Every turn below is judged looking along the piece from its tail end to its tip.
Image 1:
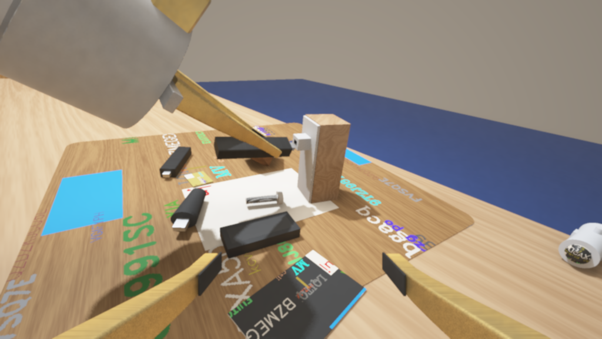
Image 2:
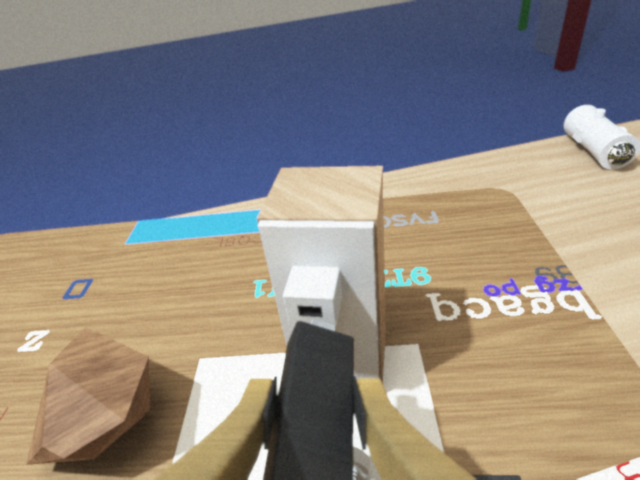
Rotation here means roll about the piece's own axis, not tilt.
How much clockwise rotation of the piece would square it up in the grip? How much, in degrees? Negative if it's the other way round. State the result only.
-18.6
